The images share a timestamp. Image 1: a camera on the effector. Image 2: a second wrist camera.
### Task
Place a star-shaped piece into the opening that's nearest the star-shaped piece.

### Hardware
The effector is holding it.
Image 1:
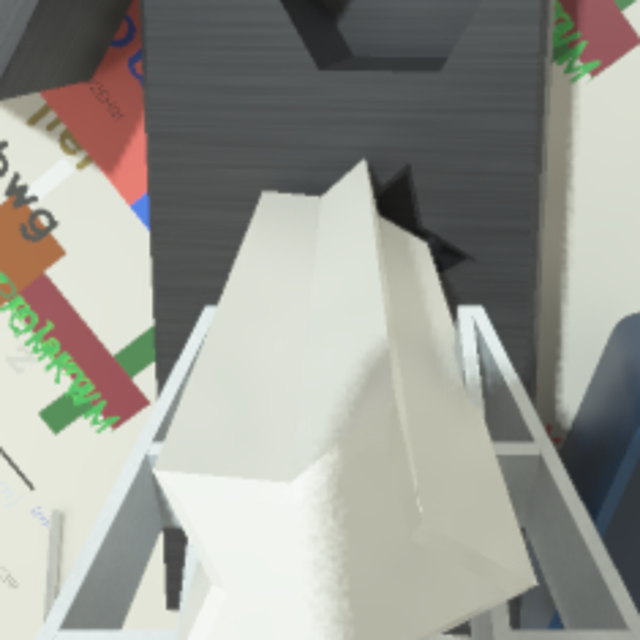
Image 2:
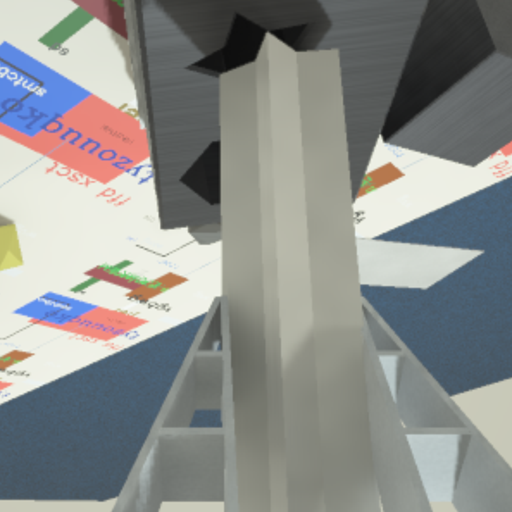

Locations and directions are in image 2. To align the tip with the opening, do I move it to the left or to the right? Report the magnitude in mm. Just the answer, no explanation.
6 mm left

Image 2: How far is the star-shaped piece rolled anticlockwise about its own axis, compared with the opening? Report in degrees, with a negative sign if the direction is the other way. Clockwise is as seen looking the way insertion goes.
0

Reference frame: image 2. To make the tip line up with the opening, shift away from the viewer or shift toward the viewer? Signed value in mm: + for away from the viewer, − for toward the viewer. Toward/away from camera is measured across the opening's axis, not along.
-5

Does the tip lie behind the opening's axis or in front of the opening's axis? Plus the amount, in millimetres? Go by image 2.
5 mm behind
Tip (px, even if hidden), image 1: x=336, y=242
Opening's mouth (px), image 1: x=377, y=256
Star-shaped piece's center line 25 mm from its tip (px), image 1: x=336, y=275
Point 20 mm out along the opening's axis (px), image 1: x=361, y=283
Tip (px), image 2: x=281, y=71
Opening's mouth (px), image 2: x=254, y=59
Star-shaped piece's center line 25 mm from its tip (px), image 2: x=285, y=150
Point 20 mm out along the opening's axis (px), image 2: x=268, y=121
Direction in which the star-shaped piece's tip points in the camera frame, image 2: [0.00, -0.92, 0.40]
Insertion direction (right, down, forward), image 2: [-0.16, -0.91, 0.39]
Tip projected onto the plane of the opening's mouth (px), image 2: x=279, y=64
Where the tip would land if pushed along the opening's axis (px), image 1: x=339, y=239

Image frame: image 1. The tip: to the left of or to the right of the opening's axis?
Left

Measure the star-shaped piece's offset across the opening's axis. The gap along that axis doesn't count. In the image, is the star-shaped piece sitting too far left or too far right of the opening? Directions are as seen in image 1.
Left
